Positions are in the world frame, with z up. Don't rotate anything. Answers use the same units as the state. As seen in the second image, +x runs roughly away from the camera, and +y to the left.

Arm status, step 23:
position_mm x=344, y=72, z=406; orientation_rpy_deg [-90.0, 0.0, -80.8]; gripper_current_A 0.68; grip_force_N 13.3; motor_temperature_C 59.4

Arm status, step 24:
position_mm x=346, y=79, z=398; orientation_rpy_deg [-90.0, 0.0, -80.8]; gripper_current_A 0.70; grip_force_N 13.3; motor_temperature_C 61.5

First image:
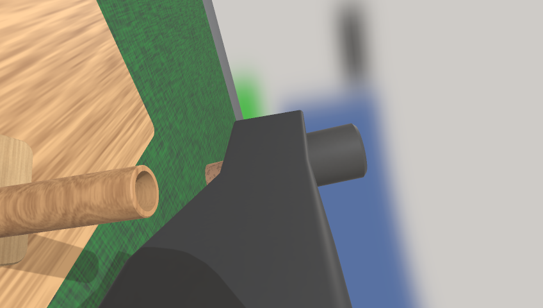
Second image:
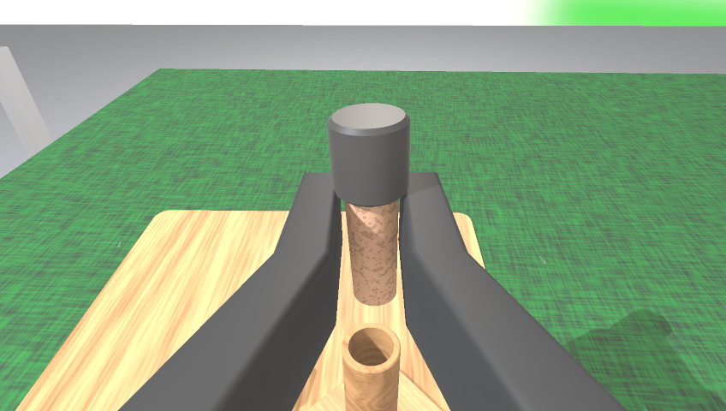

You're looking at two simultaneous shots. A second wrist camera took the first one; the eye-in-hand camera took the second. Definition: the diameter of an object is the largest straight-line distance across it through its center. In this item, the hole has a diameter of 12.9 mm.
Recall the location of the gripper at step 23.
x=344, y=72, z=406
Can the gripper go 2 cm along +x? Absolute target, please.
x=366, y=79, z=398
